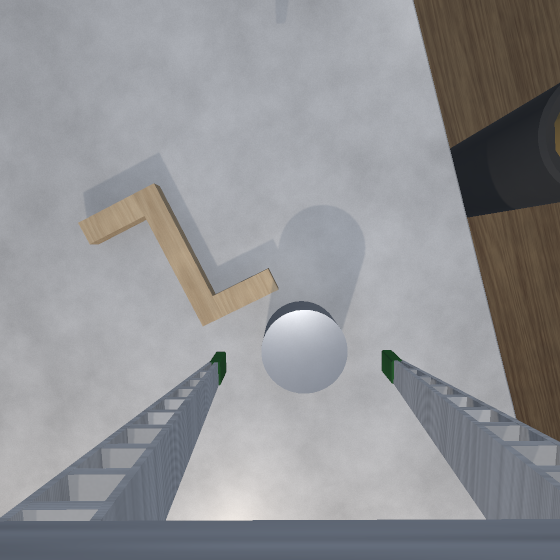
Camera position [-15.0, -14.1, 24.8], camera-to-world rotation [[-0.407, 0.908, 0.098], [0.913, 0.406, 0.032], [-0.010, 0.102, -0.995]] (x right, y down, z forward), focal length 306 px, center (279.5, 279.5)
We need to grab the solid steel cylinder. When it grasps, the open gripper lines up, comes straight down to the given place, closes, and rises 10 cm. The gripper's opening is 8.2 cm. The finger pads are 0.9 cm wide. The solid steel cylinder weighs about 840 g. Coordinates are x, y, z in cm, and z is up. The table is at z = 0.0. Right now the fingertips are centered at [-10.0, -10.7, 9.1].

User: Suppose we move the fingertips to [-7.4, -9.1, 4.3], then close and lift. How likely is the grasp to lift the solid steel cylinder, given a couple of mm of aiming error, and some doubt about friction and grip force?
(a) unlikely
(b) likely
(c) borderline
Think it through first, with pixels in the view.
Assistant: Open fingertips: [245, 378] and [363, 377]
Their height above the table: 4.3 cm
Way in: clear.
Between the pads: nothing. They close 0.7 cm short of it.
Answer: a

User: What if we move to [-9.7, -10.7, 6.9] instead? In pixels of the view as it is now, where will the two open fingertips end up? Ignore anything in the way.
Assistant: [230, 353] and [366, 352]

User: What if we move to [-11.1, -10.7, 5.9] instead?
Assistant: [242, 328] and [372, 327]
